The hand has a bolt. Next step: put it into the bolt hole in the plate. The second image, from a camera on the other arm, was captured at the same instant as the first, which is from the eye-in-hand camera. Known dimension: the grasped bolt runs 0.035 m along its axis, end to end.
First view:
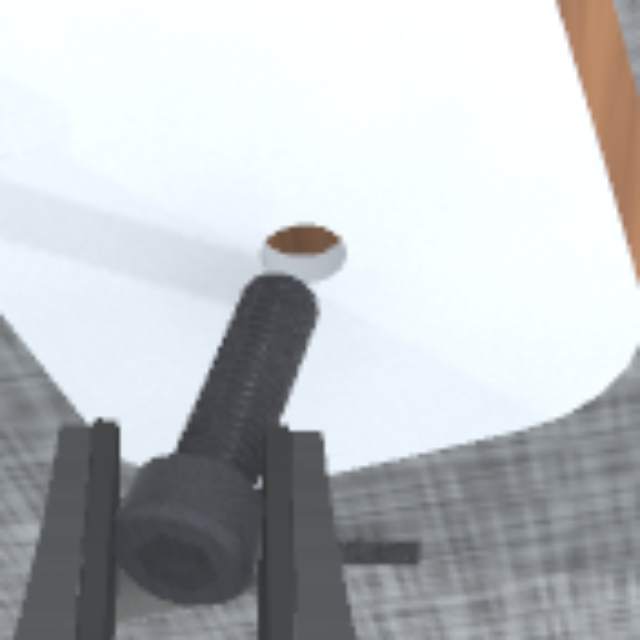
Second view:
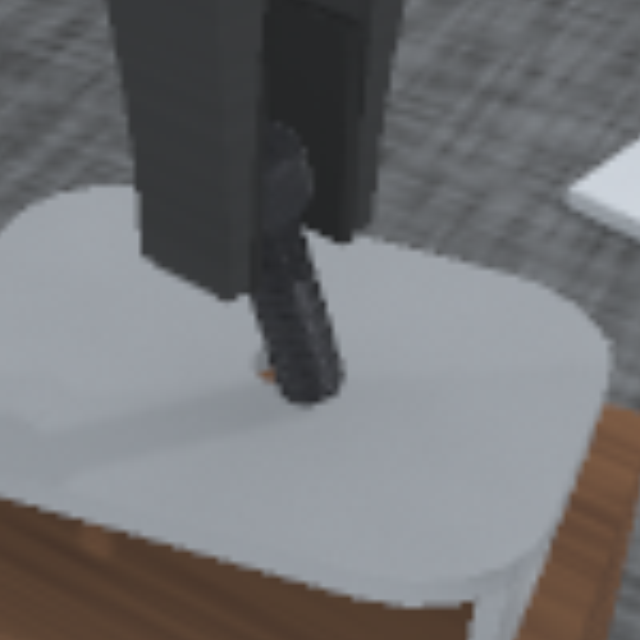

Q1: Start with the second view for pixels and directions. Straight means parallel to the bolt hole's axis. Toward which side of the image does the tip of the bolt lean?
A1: Right
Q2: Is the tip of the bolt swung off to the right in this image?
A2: Yes.
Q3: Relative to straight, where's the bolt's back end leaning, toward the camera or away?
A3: It's leaning toward the camera.
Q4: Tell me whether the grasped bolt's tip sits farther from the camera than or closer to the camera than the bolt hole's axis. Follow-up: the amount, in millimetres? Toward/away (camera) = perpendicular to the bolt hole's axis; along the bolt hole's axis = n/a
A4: Closer, 5 mm
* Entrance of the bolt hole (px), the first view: [303, 254]
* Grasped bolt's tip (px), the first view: [281, 302]
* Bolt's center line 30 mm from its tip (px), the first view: [193, 523]
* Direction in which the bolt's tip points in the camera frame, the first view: [0.26, -0.60, 0.76]
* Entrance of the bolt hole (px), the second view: [286, 364]
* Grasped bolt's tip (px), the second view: [312, 383]
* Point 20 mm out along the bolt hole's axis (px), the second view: [299, 221]
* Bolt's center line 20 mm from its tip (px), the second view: [273, 253]
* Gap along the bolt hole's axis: 1 mm
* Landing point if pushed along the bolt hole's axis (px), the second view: [311, 391]
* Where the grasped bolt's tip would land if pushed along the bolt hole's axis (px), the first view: [281, 292]
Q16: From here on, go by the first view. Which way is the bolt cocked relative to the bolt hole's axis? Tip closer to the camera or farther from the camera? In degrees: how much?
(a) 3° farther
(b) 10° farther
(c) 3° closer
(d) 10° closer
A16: b
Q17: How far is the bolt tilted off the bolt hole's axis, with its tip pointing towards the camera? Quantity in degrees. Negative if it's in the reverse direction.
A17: -10
